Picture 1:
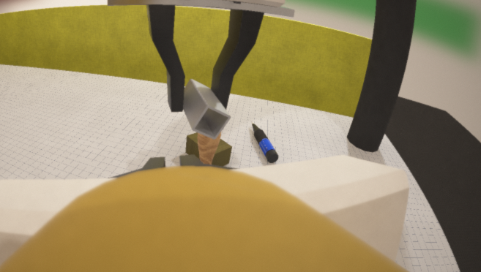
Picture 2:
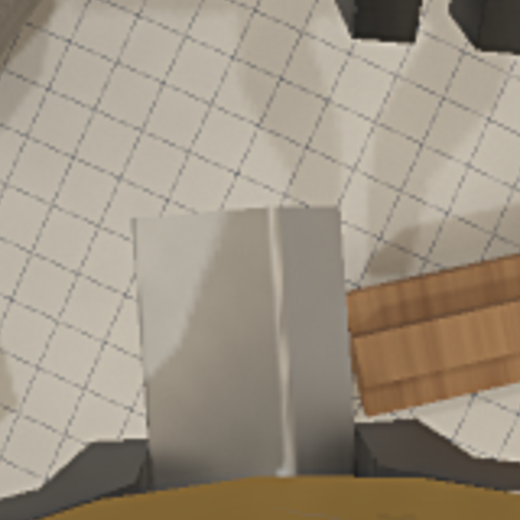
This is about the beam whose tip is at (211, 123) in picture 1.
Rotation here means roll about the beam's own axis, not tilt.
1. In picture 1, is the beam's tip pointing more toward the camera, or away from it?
toward
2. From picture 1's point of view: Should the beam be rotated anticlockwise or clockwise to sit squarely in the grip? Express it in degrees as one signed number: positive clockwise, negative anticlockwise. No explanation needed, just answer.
-28
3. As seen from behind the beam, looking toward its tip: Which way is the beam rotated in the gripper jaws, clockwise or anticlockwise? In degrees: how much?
anticlockwise, 28°
